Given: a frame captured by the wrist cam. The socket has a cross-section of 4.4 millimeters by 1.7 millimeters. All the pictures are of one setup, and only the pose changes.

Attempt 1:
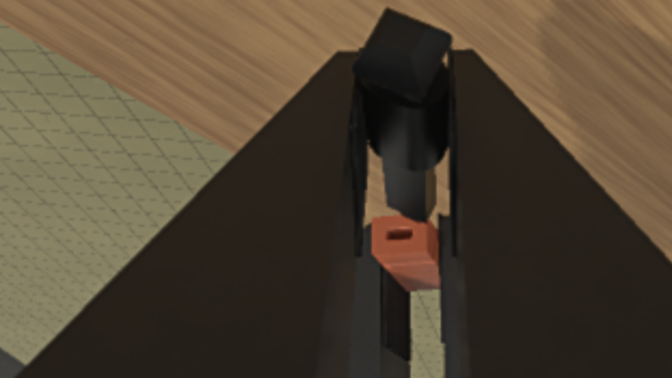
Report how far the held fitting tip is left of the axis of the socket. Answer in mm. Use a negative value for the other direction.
-3
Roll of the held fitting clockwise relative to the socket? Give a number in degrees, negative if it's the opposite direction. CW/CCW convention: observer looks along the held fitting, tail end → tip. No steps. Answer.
26
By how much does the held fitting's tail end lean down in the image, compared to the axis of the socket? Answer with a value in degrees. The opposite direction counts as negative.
-2
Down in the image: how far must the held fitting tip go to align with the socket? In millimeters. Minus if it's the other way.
1
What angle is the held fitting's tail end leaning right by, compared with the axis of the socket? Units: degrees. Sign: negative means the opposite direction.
12
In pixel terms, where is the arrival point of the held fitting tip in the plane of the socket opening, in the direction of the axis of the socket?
(420, 227)
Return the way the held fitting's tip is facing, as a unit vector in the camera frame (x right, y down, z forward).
[0.01, 0.47, 0.88]

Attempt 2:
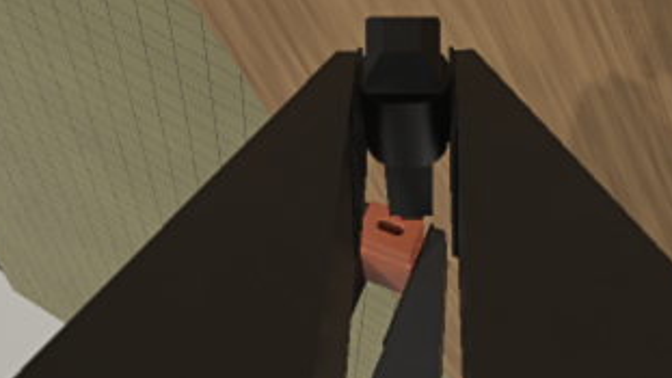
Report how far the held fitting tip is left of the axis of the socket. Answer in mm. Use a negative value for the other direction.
-3
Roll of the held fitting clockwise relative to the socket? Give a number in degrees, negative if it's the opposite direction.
-22
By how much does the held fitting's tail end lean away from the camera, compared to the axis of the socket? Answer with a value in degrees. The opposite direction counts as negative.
0
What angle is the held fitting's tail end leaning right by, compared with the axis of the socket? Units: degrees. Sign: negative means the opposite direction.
0
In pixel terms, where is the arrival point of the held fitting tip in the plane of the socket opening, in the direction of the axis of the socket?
(412, 226)
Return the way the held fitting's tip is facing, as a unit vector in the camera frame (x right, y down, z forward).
[0.01, 0.47, 0.88]

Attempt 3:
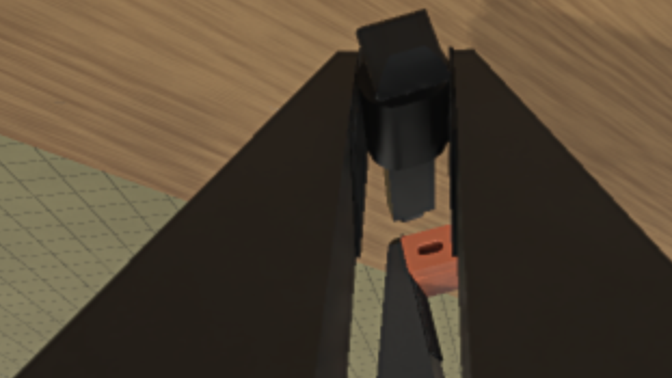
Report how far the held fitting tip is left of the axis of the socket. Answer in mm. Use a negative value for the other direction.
0
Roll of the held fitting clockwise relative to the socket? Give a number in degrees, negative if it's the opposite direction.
-5
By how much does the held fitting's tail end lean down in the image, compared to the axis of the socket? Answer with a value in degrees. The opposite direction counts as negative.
-6
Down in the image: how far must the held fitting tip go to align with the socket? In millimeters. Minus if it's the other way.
0
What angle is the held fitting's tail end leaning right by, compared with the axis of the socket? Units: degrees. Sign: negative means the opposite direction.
7
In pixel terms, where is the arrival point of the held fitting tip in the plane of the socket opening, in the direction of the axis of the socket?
(429, 248)
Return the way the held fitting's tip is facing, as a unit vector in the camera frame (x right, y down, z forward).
[0.01, 0.47, 0.88]

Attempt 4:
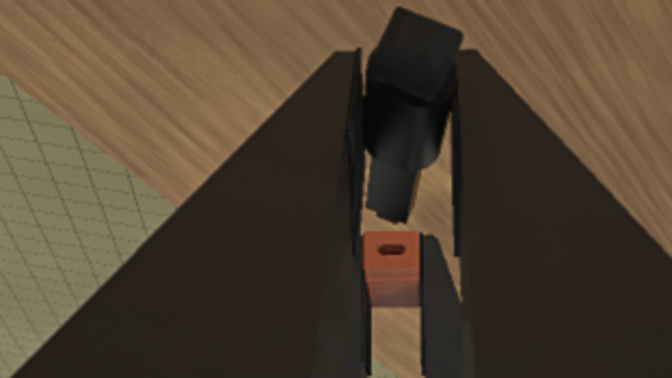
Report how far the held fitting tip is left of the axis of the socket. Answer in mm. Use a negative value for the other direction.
0
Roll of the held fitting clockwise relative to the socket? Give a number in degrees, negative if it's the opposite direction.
23
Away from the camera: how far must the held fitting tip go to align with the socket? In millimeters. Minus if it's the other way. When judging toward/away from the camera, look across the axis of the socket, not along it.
0
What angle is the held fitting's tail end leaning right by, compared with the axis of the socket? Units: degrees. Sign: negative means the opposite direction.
6
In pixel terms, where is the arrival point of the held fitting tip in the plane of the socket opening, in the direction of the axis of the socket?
(391, 248)
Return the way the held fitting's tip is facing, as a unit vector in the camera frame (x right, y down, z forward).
[-0.08, 0.47, 0.88]

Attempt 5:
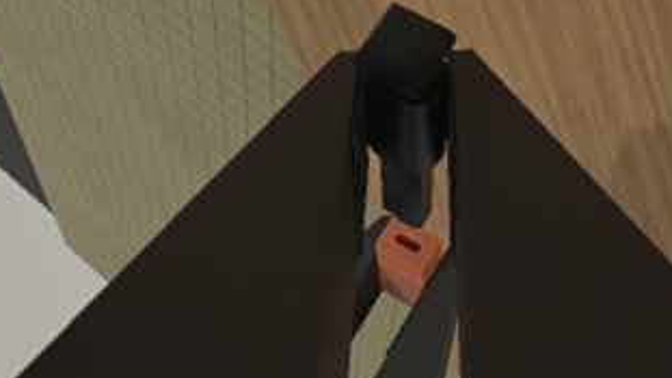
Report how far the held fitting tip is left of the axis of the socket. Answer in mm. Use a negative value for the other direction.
0
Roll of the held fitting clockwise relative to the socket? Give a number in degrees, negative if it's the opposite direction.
0
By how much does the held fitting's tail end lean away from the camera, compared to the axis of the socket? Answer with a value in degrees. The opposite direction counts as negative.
1
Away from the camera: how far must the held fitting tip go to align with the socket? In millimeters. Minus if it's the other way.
0
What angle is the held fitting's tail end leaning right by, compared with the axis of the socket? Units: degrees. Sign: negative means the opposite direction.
1
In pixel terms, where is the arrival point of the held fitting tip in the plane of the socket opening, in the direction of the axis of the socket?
(408, 243)
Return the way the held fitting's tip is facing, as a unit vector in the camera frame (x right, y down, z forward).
[-0.01, 0.49, 0.87]

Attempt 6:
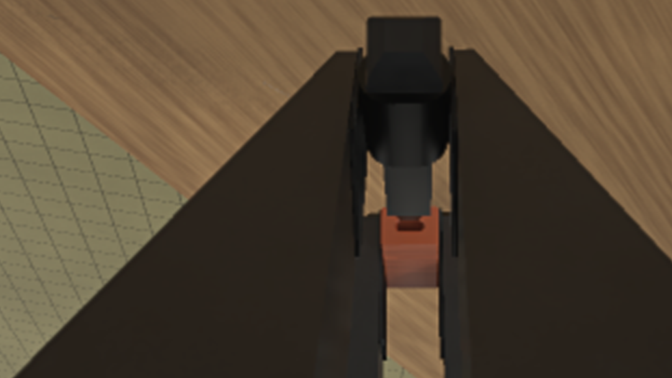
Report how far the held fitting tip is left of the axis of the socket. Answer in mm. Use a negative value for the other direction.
0
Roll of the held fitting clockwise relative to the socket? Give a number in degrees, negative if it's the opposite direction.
0
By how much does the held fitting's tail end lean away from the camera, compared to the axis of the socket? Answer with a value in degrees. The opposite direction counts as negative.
0
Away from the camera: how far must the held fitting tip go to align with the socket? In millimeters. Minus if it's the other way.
0
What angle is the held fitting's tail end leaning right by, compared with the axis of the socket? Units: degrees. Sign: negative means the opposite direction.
0
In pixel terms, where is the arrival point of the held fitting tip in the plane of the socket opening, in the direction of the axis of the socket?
(410, 225)
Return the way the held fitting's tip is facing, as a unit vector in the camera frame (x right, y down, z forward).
[0.00, 0.47, 0.88]
